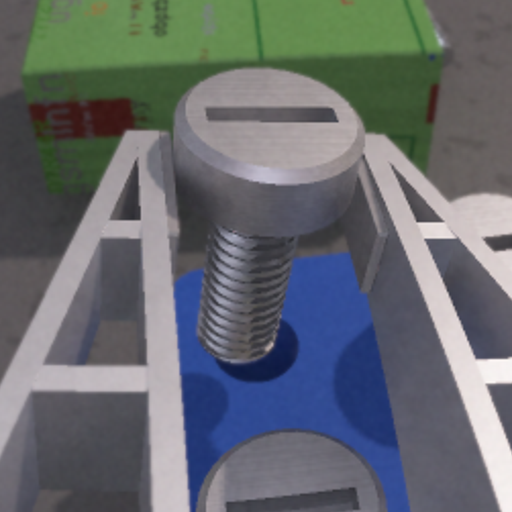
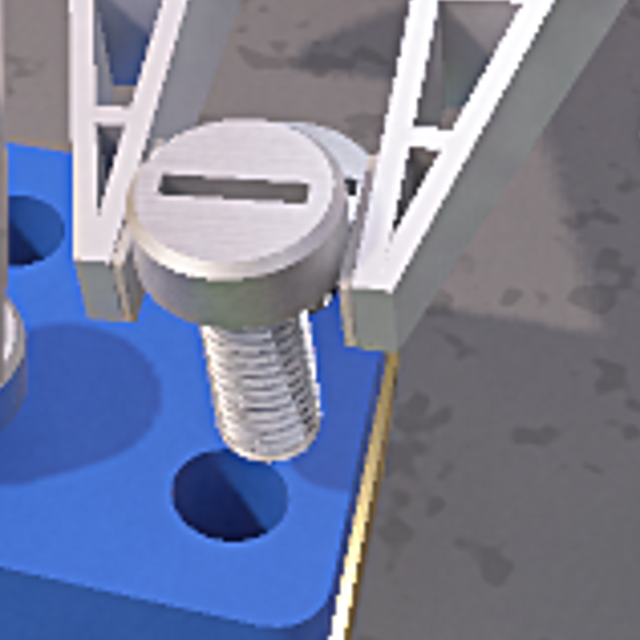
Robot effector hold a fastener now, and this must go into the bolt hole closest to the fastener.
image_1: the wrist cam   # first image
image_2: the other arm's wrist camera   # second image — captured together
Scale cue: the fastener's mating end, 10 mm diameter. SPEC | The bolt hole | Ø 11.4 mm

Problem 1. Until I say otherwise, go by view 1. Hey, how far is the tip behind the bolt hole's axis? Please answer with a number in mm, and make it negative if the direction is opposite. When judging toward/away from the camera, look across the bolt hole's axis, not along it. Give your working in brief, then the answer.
View 1: tip at (236, 334), bolt hole at (255, 346)
View 2: tip at (269, 423), bolt hole at (229, 494)
Let g be the gap along the axis, d the offset away from view 1's camera, and s the offset to the right in view 1
s ≈ -2.5 mm
In view 1 it looks 1.4 mm out along the axis: 0.58 g + 0.82 d + 0.01 s = 1.4
In view 2 it looks 7.0 mm out along the axis: 0.63 g - 0.75 d + 0.2 s = 7.0
Solving: g = 7.6 mm, d = -3.6 mm
=> -3.6
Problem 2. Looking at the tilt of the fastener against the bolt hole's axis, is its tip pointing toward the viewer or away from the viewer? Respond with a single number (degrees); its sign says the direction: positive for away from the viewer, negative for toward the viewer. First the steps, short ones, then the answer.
If it were straight, the fastener would be seen about 36° from end-on
It's seen about 42° from end-on
Its upper end leans 42 - 36 = 6° away from the viewer, so its tip points toward the viewer
=> -6
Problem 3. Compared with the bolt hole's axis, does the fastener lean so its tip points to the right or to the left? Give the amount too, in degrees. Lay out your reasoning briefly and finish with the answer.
Tip at (236, 334)
30 mm back along its center line: (269, 133)
If it were straight, that would be at (230, 149)
The difference has a component of 39.4 px to the right
At about 10.2 px/mm, that's 39.4 / 10.2 = 3.9 mm
Its upper end leans asin(3.9 / 30) = 7° that way, so its tip points to the left
=> Left, 7°
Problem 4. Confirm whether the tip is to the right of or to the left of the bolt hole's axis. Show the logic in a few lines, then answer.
Tip at (236, 334), bolt hole at (255, 346)
Gap along the axis ≈ 7.6 mm
Pushed straight in, it lands at (236, 369)
Its miss has a component of 19.0 px to the left
Scale that way ≈ 7.71 px/mm
Offset = 19.0 / 7.71 = 2.5 mm
=> Left
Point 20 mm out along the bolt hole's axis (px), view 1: (256, 243)
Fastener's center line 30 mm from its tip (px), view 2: (235, 207)
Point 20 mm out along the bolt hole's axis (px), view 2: (238, 355)
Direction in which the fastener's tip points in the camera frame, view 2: [0.22, 0.71, 0.66]
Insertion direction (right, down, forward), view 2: [0.07, 0.75, 0.66]
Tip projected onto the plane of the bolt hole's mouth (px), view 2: (265, 474)
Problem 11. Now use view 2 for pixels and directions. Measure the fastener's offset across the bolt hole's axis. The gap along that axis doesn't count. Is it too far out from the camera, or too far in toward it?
Too far out from the camera, 2.9 mm.
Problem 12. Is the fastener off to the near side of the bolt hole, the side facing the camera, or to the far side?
far
